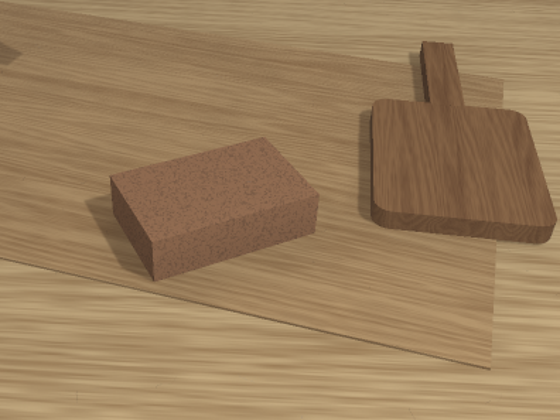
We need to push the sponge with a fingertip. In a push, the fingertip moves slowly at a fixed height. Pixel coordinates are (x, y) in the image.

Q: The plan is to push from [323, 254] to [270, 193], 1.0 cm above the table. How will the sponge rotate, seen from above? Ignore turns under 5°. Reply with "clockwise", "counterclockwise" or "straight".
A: counterclockwise
